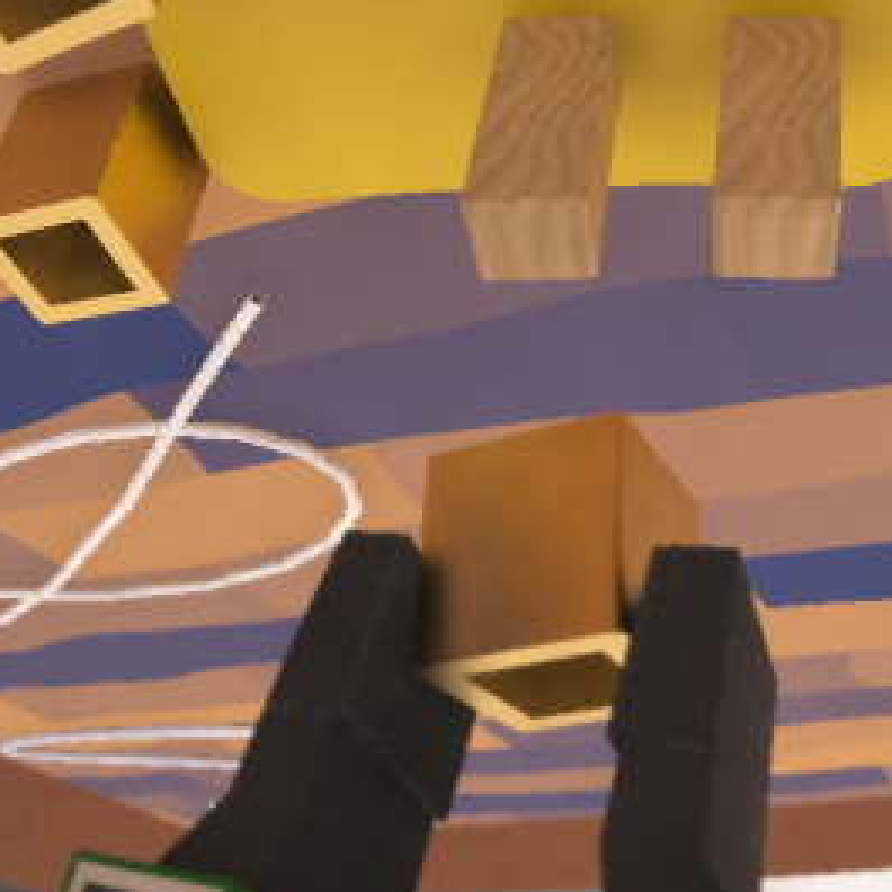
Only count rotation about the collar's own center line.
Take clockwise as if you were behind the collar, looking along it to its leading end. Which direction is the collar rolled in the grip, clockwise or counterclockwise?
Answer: counterclockwise
